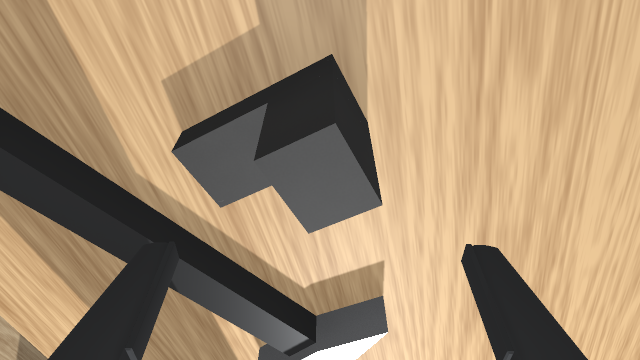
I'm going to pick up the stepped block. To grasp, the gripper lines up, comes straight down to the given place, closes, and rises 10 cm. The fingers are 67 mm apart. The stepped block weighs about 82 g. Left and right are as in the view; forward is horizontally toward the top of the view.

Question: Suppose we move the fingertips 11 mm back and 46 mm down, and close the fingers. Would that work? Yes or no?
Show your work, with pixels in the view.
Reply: Open fingertips: (223, 174) and (421, 175)
Their height above the table: 54 mm
Way in: clear.
The fingers overlap it by 5 mm from their tips.
Width at the pads: 35 mm
Once gripped, the pads press on it about 25° from head-on.
Weight: about 82 g
Center of mass: (292, 142), 14 mm horizontally from the middle of where it's gripped
The pads can hold that.
Answer: Yes
